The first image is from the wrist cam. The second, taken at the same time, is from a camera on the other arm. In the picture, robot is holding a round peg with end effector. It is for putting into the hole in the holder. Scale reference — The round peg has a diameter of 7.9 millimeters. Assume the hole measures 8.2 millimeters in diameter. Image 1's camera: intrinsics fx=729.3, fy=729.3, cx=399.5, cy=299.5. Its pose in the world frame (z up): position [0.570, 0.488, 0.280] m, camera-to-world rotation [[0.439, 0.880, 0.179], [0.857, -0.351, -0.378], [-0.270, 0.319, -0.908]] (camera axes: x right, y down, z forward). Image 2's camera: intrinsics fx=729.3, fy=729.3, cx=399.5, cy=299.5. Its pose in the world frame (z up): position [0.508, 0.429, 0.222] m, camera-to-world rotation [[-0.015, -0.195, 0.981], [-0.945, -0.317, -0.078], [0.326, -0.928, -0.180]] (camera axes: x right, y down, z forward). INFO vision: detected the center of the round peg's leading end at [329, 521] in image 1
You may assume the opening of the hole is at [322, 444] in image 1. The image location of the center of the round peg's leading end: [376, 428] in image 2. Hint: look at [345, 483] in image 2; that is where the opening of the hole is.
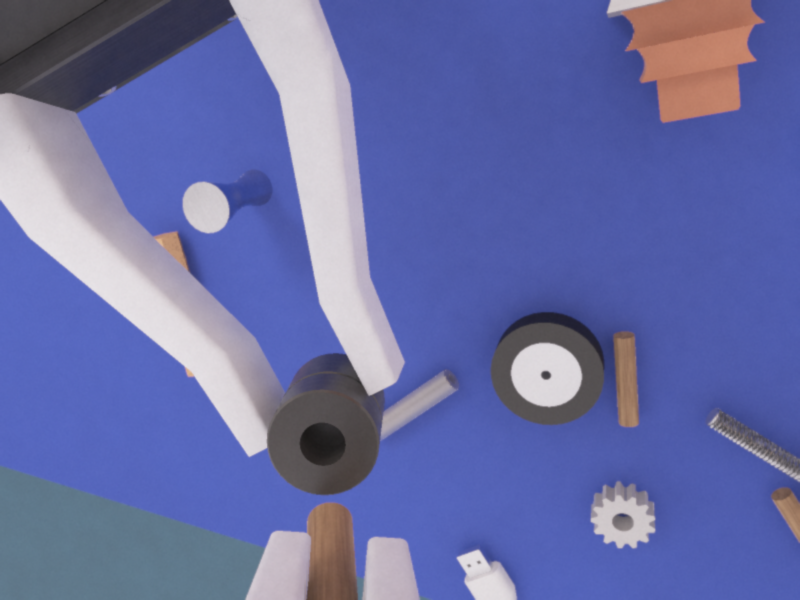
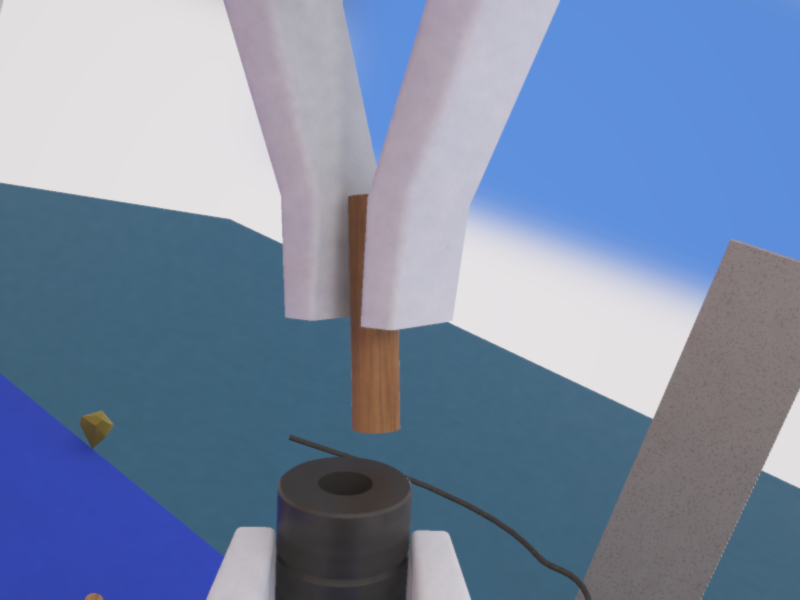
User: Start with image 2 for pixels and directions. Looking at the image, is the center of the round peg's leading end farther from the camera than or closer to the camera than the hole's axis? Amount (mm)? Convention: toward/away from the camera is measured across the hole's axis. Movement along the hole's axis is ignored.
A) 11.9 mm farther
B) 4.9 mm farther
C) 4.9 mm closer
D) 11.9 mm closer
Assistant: A
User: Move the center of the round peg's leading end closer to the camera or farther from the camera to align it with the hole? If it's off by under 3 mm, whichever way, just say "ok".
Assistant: Closer
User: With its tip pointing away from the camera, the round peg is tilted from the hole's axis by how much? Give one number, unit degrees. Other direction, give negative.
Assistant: -9
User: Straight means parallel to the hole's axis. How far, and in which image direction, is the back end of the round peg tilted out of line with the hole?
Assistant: 4° to the left
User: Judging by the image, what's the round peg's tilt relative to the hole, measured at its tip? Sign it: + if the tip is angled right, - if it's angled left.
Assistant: 4°
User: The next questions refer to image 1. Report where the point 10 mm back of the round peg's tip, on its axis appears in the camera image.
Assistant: [330, 559]
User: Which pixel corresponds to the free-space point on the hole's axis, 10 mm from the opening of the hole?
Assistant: [314, 469]
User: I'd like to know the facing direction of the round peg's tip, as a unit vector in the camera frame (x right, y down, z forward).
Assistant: [-0.10, -0.32, 0.94]
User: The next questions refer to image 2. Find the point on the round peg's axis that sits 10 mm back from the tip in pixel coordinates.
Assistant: [375, 367]
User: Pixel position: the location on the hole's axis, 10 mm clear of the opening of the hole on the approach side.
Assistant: [348, 419]
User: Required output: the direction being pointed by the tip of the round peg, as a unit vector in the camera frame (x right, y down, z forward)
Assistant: [0.02, 1.00, 0.04]
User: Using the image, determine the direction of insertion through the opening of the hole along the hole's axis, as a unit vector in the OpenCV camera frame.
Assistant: [-0.05, 0.98, 0.19]
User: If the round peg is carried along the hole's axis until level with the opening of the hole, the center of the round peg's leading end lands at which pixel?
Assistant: [375, 452]
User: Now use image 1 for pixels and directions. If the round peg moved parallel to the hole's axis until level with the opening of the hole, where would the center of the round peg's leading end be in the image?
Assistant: [332, 509]
